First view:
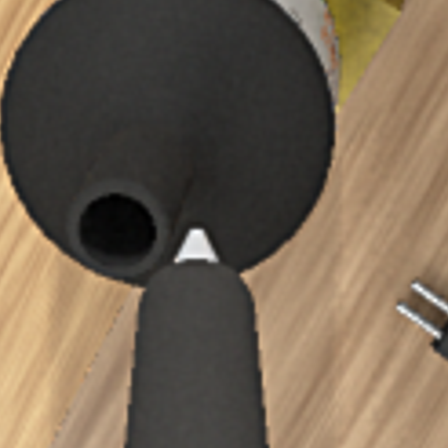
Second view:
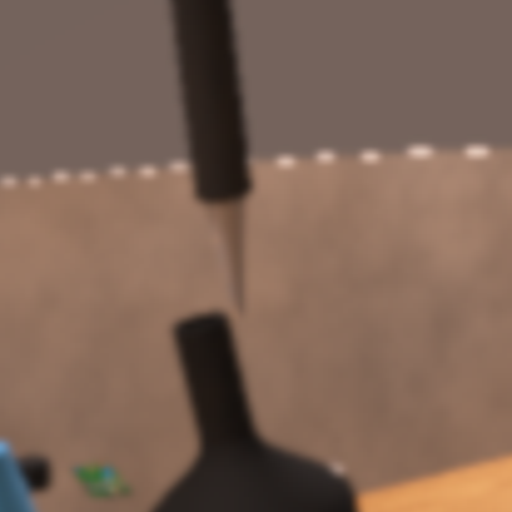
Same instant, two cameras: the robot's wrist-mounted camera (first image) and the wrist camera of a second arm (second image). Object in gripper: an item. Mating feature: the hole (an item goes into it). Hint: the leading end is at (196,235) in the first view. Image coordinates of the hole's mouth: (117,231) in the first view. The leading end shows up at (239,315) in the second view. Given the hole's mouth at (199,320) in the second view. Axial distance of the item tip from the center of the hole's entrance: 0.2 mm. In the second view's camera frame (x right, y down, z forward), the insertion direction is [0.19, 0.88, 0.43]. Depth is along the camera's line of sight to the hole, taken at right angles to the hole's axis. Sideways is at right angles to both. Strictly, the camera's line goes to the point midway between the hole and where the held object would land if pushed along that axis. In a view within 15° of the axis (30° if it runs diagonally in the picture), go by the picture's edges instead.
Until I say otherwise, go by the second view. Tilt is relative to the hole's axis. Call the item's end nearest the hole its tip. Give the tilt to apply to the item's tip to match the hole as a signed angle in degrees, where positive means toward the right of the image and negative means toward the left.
+6°
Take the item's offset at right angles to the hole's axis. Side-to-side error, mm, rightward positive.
8.6 mm
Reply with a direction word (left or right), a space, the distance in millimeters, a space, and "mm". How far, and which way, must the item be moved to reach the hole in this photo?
left 8.6 mm
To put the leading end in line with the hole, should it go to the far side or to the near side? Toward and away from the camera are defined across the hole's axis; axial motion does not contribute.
far side
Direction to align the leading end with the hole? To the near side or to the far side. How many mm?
far side, 4.8 mm
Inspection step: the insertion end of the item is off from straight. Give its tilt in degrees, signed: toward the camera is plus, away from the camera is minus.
-2°
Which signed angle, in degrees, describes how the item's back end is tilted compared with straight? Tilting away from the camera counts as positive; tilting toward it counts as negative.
-2°
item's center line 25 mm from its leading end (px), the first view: (196,306)
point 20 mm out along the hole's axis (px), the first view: (90,287)
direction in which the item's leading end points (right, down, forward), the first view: [0.00, -0.45, 0.89]
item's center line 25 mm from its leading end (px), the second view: (225,203)
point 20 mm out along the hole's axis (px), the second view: (179,233)
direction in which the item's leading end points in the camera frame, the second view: [0.09, 0.89, 0.45]
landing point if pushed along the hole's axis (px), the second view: (239,316)
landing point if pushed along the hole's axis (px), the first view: (196,234)
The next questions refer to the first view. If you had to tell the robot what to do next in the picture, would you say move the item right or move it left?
I'd say move it left.
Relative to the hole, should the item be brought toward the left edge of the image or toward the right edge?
It should be brought toward the left edge.
